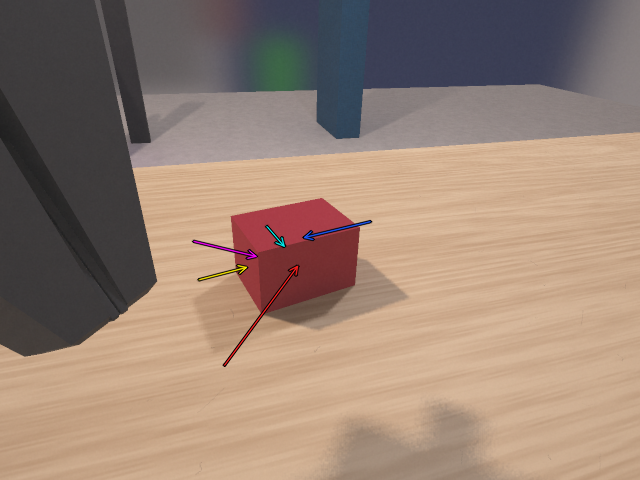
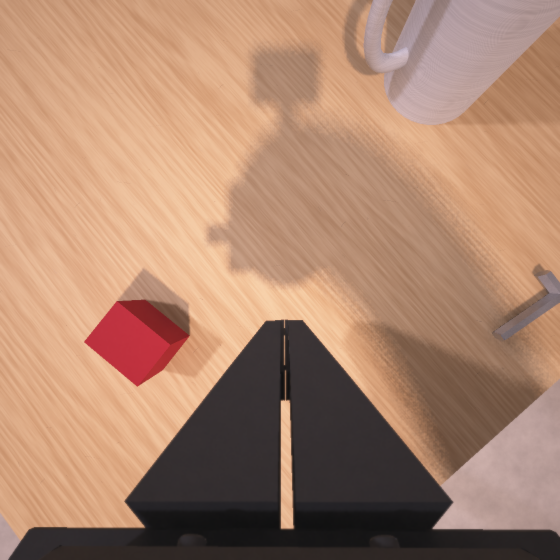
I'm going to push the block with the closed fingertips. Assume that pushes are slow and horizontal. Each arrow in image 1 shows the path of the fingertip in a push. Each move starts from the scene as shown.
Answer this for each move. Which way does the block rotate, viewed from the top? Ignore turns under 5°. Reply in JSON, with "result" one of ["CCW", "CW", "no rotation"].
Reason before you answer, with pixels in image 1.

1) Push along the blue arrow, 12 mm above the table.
Center of mass: [294, 251]
Path: [370, 221] to [304, 237]
Looking along the push, its line passes 14 mm right of the center of mass.
Pushing on the right turns it counterclockwise.
Answer: {"result": "CCW"}

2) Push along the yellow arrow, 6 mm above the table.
Center of mass: [294, 251]
Path: [199, 279] to [246, 267]
Looking along the push, its line passes 11 mm left of the center of mass.
Pushing on the left turns it clockwise.
Answer: {"result": "CW"}

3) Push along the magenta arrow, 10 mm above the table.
Center of mass: [294, 251]
Path: [193, 241] to [255, 256]
Looking along the push, its line passes 3 mm right of the center of mass.
The fingertip meets that side 41° from head-on, so it slides along it, and the force ends up right of the center of mass.
That turns it counterclockwise.
Answer: {"result": "CCW"}
